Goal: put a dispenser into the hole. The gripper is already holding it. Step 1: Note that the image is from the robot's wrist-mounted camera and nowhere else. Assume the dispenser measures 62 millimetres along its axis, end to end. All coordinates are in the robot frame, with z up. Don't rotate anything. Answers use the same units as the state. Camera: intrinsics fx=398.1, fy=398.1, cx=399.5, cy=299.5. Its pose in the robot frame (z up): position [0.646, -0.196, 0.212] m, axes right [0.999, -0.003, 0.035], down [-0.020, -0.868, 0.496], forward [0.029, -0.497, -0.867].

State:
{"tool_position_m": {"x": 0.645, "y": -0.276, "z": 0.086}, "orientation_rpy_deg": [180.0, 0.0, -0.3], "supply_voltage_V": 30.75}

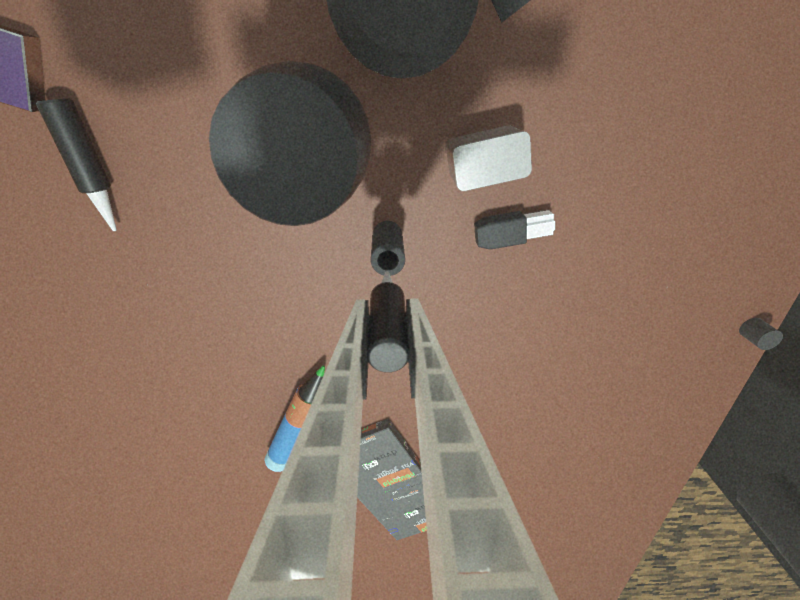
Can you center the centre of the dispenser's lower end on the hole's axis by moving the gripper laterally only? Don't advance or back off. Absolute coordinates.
{"x": 0.646, "y": -0.276, "z": 0.086}
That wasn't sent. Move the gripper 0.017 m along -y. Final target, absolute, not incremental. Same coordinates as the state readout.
{"x": 0.645, "y": -0.293, "z": 0.086}
